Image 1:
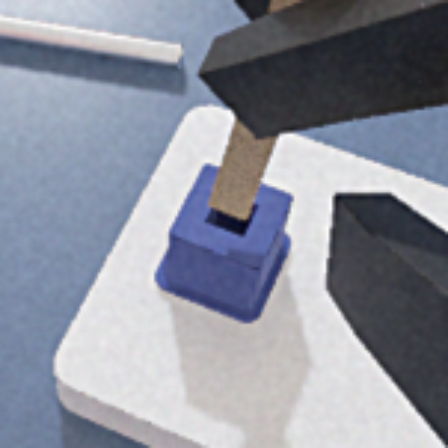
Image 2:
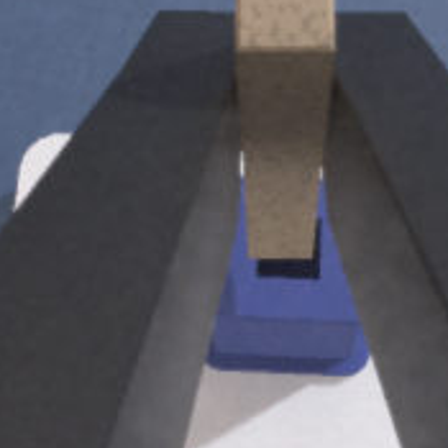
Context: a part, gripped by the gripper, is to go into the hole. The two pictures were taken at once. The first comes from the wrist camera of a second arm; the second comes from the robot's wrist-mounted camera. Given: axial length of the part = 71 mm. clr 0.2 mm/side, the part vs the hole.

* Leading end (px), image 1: (233, 197)
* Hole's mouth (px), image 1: (231, 213)
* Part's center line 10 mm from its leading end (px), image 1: (243, 168)
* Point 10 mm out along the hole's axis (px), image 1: (237, 184)
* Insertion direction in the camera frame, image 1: [0.02, 0.51, 0.86]
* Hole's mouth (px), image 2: (288, 247)
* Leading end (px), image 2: (280, 228)
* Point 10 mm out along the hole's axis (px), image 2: (289, 220)
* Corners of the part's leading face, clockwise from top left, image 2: (248, 198), (311, 198), (311, 259), (248, 259)
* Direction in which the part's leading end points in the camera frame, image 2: [-0.01, 0.32, 0.95]
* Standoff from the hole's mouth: 6.9 mm
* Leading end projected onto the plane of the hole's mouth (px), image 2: (279, 247)
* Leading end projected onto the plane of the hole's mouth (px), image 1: (229, 218)
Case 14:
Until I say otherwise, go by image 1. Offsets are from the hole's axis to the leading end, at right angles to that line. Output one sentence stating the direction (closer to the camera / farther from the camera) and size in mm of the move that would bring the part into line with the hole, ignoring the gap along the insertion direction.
Move it 1.1 mm farther from the camera.
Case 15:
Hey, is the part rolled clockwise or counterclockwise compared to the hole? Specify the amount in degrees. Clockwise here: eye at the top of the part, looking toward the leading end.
2.9° counterclockwise
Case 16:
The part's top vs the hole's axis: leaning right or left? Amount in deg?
5.2° right
